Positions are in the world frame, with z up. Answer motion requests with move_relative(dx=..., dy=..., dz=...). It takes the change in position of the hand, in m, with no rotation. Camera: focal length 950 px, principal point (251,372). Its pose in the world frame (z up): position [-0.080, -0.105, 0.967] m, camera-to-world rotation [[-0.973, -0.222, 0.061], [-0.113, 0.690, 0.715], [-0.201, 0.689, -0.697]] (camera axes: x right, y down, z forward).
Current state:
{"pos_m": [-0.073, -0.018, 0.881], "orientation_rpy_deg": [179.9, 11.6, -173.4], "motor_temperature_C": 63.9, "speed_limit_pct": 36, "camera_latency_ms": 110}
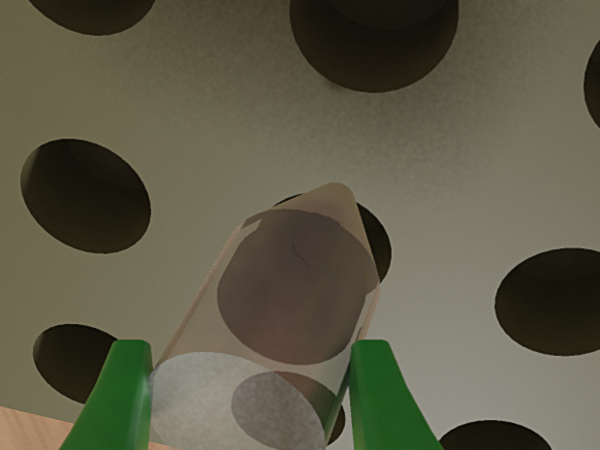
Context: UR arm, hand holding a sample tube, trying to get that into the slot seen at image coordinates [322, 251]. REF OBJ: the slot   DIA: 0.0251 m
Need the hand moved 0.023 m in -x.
move_relative(dx=-0.023, dy=0.000, dz=0.000)
